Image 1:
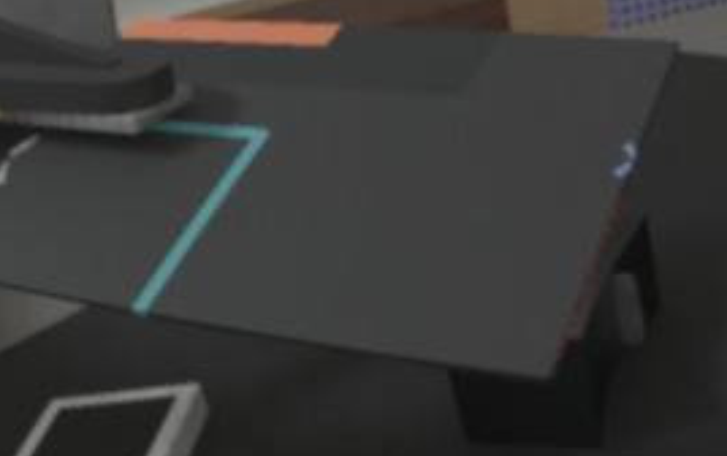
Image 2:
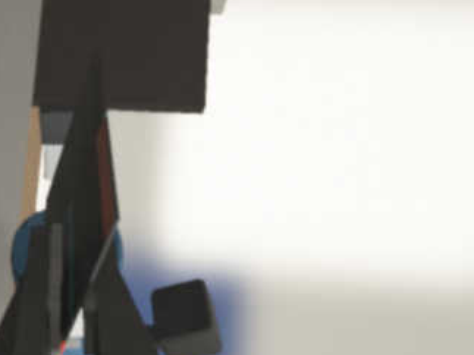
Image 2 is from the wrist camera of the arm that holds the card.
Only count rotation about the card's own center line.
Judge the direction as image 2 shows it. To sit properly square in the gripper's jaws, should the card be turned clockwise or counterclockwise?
counterclockwise
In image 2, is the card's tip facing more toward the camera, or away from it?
away
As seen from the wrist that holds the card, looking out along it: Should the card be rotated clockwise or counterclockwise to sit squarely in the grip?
counterclockwise
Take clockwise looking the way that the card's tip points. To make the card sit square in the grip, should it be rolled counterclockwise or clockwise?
counterclockwise
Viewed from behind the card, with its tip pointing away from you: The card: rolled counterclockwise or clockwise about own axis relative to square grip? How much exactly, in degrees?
clockwise, 16.9°
